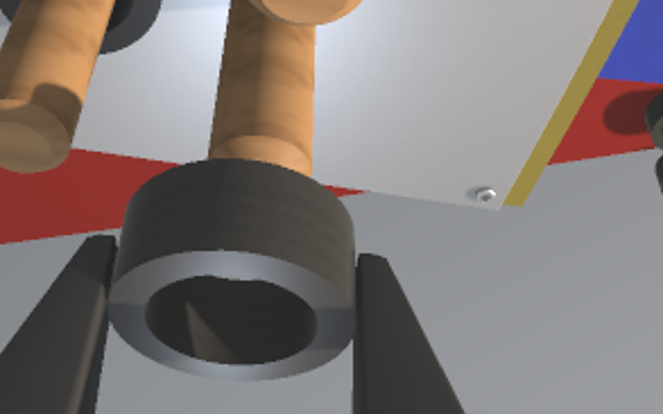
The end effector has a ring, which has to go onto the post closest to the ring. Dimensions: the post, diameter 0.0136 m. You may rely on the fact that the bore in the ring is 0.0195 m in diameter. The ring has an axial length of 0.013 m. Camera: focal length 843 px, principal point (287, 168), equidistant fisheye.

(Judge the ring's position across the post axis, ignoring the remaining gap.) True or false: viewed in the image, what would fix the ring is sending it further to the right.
True
